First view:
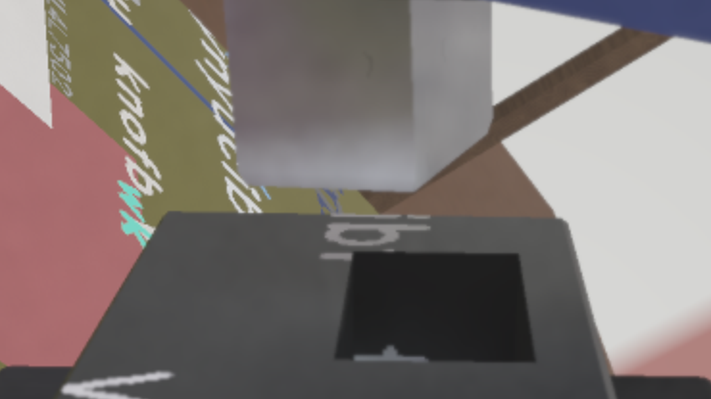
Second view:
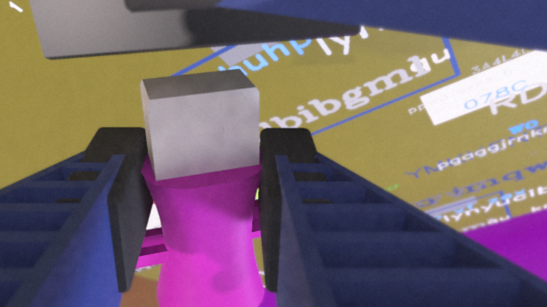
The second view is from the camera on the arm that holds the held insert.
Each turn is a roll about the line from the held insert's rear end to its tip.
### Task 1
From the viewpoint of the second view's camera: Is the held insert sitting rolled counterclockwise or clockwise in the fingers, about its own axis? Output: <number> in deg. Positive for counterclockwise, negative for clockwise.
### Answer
15.3
